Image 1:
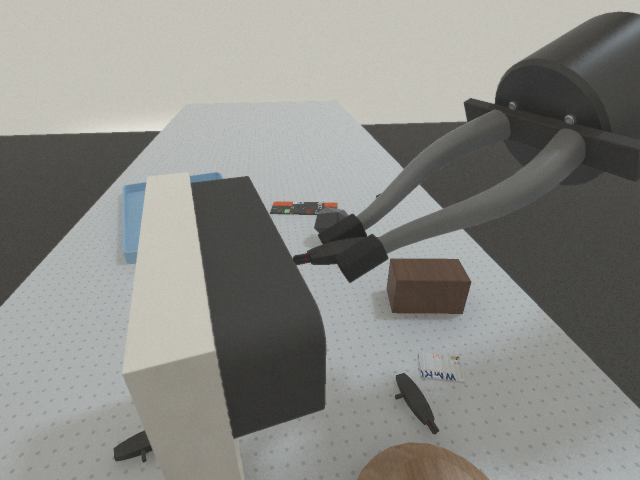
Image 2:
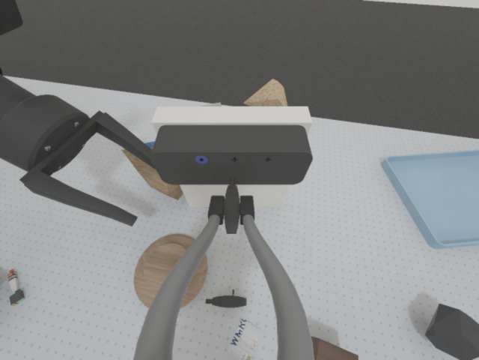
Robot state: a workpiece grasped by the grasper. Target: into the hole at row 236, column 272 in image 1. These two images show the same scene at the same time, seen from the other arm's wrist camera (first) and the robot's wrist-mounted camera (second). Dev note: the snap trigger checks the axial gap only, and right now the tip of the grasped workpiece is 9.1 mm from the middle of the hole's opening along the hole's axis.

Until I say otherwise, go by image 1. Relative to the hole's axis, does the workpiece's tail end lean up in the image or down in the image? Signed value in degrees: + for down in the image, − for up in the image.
0.0

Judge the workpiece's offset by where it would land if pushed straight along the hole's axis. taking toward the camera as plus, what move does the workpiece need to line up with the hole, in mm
+5.9 mm

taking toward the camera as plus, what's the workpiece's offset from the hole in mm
-5.9 mm

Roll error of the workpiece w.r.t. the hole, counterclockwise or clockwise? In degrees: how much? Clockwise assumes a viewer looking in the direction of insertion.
Unclear from this view: somewhere between 34.0 deg clockwise and 9.0 deg counterclockwise. A closer look or another angle would help.

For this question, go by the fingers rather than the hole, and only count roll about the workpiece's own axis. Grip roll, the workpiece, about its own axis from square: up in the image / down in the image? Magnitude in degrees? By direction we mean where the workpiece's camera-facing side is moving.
Unclear from this view: probably between 32.0 deg up and 11.0 deg down. I'd look again from closer, or from another side.
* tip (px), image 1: [294, 260]
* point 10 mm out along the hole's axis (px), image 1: [294, 232]
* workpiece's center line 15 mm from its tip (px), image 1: [324, 254]
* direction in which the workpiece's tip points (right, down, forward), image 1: [-0.94, 0.17, -0.29]
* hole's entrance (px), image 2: [234, 159]
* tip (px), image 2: [232, 178]
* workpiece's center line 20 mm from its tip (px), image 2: [232, 199]
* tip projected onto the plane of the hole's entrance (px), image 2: [232, 170]
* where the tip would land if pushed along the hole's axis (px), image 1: [275, 264]

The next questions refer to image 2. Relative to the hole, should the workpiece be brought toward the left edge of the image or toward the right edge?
It should be brought toward the right edge.

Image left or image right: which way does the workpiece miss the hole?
Image left
